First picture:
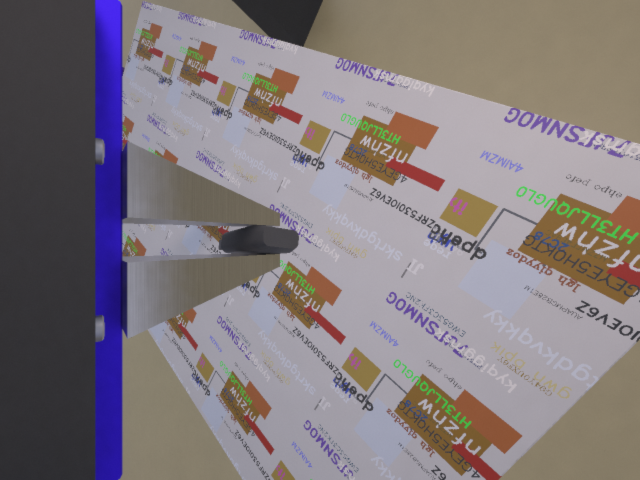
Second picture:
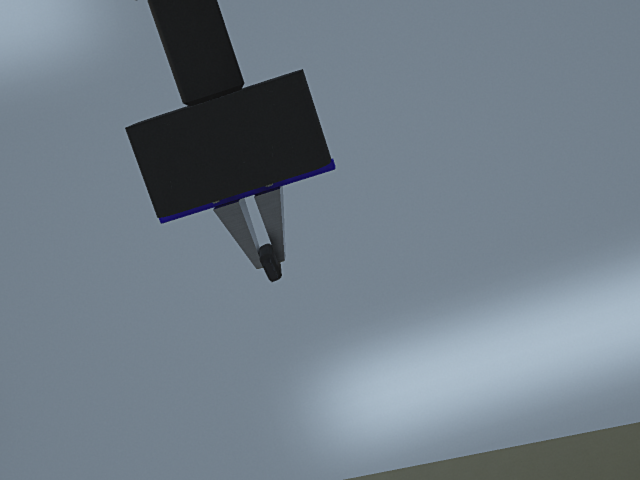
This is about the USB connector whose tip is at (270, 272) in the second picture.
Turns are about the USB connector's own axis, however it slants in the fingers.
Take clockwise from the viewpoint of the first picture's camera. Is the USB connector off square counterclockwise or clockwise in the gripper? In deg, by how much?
6 degrees clockwise

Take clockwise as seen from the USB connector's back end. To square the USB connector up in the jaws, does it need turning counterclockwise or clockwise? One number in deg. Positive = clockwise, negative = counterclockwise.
-6
